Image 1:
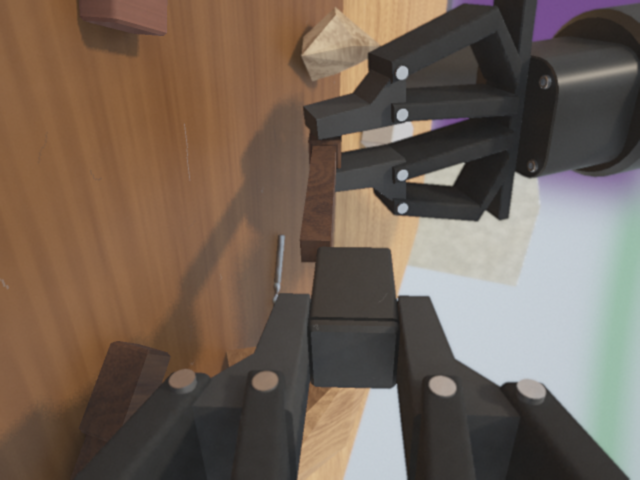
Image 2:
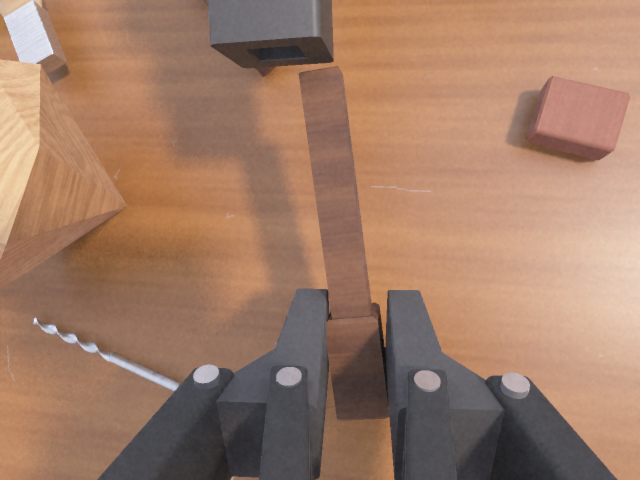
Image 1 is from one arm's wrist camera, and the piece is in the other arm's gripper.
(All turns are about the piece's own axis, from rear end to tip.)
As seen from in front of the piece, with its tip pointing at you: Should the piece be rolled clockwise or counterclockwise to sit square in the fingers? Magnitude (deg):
counterclockwise, 4 deg
